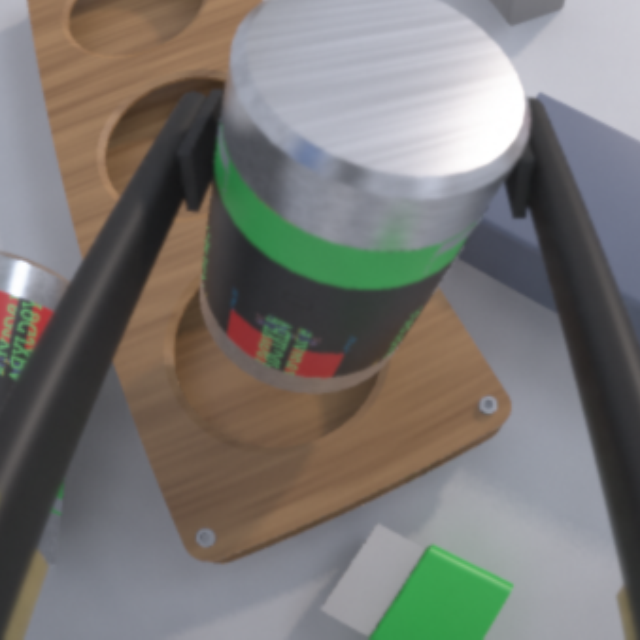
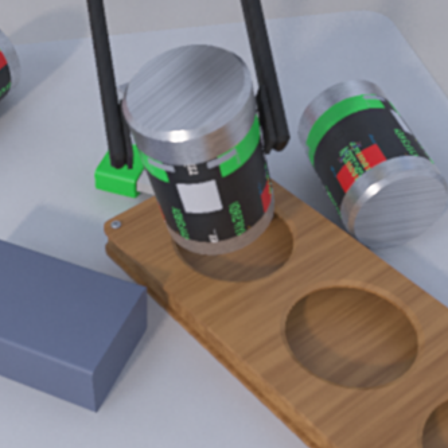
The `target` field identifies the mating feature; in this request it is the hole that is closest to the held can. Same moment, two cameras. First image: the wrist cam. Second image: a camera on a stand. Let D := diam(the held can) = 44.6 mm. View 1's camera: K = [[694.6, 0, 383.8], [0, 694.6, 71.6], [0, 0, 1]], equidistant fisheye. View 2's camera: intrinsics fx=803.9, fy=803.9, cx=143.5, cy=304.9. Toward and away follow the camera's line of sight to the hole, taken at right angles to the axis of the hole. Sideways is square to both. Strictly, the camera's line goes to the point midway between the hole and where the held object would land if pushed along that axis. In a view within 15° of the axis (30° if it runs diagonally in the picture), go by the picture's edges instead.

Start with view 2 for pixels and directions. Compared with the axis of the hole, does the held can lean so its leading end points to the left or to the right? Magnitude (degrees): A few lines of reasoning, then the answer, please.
Leading end at [220, 212]
50 mm back along its center line: [195, 127]
If it were straight, that would be at [227, 109]
The difference has a component of 29.9 px to the left
At about 2.8 px/mm, that's 29.9 / 2.8 = 10.7 mm
Its top leans asin(10.7 / 50) = 12° that way, so its leading end points to the right
Final answer: 12 deg right
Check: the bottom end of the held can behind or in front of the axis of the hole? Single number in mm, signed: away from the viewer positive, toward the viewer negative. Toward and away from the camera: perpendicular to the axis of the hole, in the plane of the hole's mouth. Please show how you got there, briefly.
View 2: leading end at [220, 212], hole at [234, 236]
View 1: leading end at [303, 301], hole at [275, 343]
Let g be the gap along the axis, d the offset away from view 2's camera, and s the offset to the right in view 2
s ≈ -6.8 mm
In view 2 it looks 9.0 mm out along the axis: 0.72 g + 0.69 d + 0.01 s = 9.0
In view 1 it looks 6.4 mm out along the axis: 0.36 g - 0.7 d + 0.62 s = 6.4
Solving: g = 18.2 mm, d = -5.8 mm
Final answer: -5.8
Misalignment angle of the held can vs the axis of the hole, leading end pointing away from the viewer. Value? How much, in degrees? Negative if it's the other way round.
11
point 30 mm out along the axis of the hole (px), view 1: [255, 292]
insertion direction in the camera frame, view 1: [0.00, 0.67, 0.74]
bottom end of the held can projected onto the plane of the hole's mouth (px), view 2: [217, 244]
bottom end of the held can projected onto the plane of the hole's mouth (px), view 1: [310, 330]
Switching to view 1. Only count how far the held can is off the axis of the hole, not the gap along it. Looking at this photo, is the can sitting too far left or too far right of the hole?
It's sitting too far right.
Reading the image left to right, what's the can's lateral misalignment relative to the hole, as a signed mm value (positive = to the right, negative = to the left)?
+9.0 mm
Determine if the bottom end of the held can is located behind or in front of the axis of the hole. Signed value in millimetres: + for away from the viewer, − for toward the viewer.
0.5
